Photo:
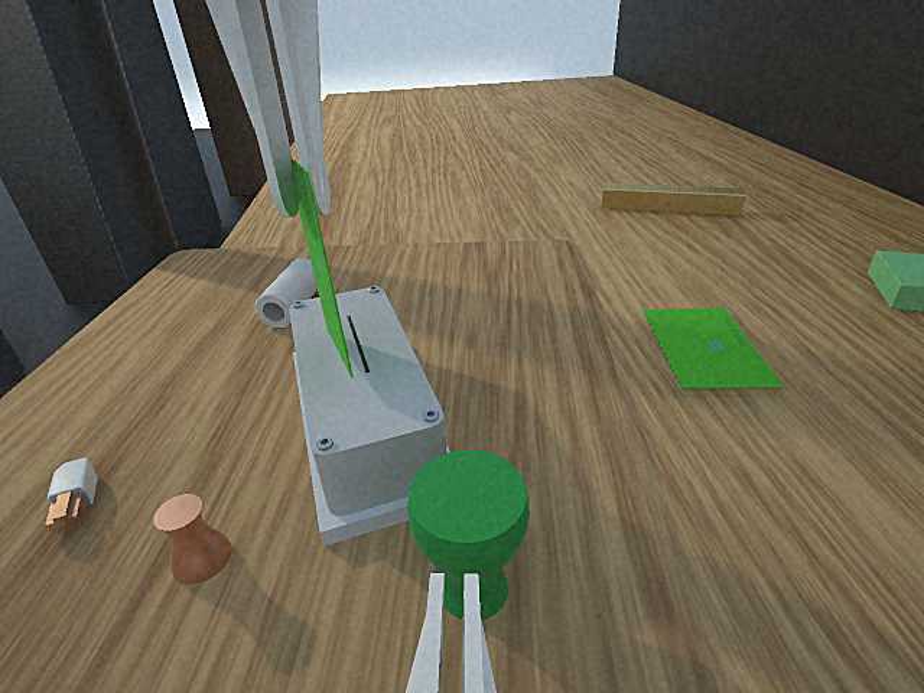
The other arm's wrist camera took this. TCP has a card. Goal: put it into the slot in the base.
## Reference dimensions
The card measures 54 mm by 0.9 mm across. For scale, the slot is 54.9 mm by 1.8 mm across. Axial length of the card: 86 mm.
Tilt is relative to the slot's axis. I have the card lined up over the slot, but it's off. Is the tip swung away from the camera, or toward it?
Toward the camera.

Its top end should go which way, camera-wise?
Toward the camera.

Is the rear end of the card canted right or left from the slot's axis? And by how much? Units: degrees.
1° left

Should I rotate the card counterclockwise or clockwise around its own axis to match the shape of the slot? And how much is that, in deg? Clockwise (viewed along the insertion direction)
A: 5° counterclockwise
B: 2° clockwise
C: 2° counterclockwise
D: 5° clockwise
D

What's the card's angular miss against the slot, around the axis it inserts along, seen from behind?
5 degrees counterclockwise

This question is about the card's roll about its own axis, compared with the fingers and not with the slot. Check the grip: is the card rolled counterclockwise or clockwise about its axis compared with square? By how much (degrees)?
24° counterclockwise

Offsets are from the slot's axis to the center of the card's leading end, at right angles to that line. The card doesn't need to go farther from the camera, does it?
Yes, it does.

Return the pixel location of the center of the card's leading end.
[339, 351]

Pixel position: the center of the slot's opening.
[357, 341]

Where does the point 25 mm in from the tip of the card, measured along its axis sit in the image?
[328, 303]

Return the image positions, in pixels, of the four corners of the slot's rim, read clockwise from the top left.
[347, 316], [350, 315], [369, 370], [365, 371]

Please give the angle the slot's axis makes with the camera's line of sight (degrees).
58

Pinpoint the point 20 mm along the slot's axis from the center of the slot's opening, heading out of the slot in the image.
[351, 306]

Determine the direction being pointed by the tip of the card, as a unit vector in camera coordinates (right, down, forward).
[0.09, 0.88, 0.47]

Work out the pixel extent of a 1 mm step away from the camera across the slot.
1.1

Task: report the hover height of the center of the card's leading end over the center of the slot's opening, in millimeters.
5.3

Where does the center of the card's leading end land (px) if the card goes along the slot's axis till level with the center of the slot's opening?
[341, 361]

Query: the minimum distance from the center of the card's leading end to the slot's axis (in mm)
17.2
